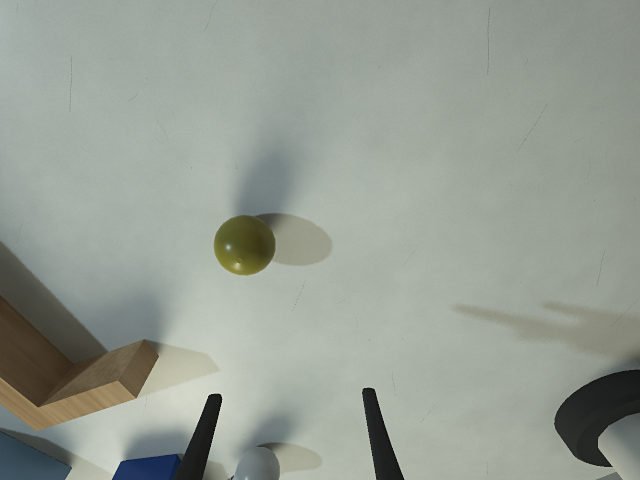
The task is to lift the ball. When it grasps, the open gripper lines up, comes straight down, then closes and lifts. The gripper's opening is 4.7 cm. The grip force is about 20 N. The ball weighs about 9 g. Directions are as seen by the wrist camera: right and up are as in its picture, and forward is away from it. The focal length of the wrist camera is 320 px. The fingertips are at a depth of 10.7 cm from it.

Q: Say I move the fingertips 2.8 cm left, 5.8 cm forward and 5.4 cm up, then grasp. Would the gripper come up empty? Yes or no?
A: No
